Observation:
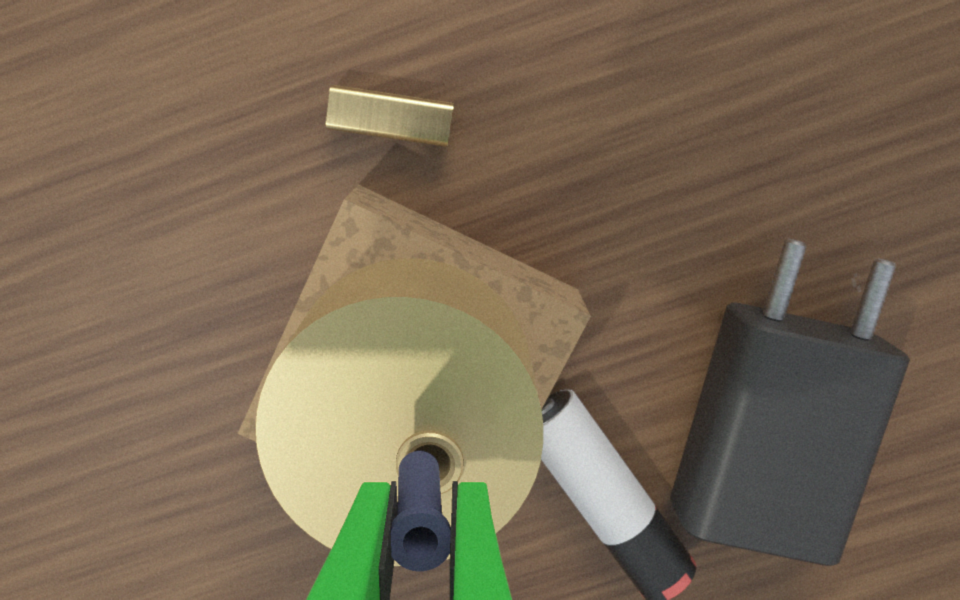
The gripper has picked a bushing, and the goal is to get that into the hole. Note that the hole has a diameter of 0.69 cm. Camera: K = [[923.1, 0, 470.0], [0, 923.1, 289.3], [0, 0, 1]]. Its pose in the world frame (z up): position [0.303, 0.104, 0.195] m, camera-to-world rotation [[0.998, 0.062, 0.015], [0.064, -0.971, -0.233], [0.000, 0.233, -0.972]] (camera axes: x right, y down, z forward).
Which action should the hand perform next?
Tilt the bushing's back end 4 degrees left, pivoting on its tip. Shift the bushing 2 mm right. Then slide it straight in.
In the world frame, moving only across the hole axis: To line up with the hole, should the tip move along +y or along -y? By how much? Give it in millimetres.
0 mm
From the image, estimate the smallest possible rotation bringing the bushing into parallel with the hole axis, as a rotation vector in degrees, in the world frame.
[0, -4, 0]
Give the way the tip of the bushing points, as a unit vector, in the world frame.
[-0.06, 0.00, -1.00]
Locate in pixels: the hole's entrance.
[429, 465]
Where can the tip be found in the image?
[418, 469]
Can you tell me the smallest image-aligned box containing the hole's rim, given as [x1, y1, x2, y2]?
[408, 446, 450, 485]
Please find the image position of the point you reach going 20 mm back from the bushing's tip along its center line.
[420, 530]
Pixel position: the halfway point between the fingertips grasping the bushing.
[425, 506]
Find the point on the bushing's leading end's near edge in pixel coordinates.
[420, 451]
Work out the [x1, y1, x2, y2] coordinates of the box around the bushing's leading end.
[398, 451, 439, 488]
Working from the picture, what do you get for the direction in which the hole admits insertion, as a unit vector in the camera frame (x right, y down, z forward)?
[0.00, -0.23, 0.97]
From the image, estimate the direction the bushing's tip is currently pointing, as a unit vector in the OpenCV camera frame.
[-0.06, -0.24, 0.97]
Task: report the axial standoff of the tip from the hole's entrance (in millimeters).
2 mm
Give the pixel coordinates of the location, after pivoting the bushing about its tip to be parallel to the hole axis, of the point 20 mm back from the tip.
[411, 530]
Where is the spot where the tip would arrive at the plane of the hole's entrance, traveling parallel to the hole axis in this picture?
[419, 465]
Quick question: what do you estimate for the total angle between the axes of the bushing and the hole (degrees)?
4 degrees
